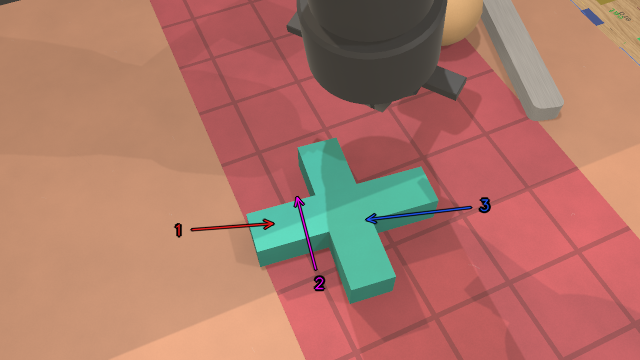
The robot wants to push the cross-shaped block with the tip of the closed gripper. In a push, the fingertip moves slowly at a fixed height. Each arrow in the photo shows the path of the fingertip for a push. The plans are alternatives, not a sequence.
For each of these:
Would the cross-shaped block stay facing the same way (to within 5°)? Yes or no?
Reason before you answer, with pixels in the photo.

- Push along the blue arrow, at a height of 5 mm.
Center of mass: (342, 215)
Path: (470, 207) to (367, 219)
Looking along the push, its line passes 2 mm left of the center of mass.
That leaves almost no lever to turn it.
Answer: Yes

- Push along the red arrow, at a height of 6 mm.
Center of mass: (342, 215)
Path: (192, 229) to (272, 223)
Looking along the push, its line passes 1 mm left of the center of mass.
That leaves almost no lever to turn it.
Answer: Yes
